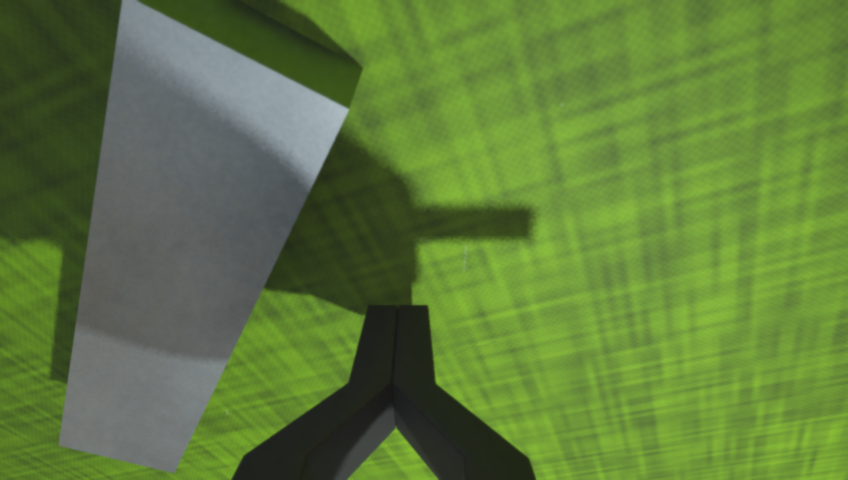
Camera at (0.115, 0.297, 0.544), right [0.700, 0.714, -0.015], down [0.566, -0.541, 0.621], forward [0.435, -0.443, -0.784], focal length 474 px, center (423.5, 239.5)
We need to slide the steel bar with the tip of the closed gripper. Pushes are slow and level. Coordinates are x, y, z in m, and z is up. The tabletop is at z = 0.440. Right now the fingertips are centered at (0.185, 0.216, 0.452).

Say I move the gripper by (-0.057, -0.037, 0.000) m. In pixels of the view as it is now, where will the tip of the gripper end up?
(156, 291)

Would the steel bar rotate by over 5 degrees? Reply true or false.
true

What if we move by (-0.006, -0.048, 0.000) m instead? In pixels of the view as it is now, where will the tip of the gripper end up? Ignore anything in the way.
(285, 388)

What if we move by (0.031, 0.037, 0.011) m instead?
(576, 355)
